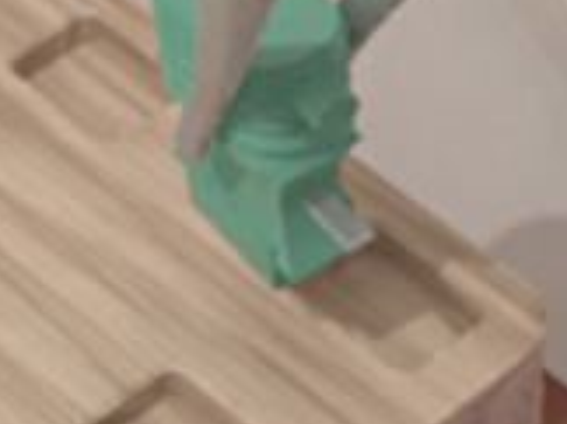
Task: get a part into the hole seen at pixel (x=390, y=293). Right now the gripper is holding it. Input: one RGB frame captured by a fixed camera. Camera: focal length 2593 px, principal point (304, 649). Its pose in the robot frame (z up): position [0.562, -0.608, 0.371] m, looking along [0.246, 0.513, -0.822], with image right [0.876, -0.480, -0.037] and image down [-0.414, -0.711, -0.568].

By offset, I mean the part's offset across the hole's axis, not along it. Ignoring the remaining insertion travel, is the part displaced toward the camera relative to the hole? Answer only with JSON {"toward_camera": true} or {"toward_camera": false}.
{"toward_camera": false}
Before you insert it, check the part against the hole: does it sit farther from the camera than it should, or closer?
Farther
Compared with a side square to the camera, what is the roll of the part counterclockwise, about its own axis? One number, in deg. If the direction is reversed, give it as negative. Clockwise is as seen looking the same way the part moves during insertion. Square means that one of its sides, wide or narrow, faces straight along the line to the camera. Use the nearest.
+29
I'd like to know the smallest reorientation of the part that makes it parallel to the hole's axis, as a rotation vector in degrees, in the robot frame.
[0, 2, 0]
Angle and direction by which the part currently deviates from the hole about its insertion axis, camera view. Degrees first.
8° clockwise
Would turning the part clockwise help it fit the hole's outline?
No.
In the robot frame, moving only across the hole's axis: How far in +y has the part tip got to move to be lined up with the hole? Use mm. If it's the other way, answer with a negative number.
-9.7
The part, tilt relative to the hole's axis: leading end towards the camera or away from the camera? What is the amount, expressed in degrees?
away, 2°
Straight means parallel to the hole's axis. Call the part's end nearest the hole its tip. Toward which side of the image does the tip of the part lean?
Right
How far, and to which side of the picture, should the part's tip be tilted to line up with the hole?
2° to the left
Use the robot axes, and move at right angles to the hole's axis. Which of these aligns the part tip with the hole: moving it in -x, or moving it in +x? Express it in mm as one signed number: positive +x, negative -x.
+14.3
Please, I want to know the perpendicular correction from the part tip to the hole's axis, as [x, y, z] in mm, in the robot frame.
[14.3, -9.7, 0.0]
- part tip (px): (272, 225)
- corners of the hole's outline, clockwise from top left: (286, 279), (373, 217), (494, 307), (408, 372)
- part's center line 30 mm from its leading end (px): (255, 77)
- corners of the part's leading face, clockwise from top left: (191, 204), (270, 160), (354, 246), (275, 293)
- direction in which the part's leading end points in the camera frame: [0.07, 0.54, 0.84]
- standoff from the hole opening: 13.5 mm
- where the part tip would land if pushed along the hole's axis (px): (276, 288)
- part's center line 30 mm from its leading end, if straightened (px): (262, 73)
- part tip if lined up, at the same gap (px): (389, 230)
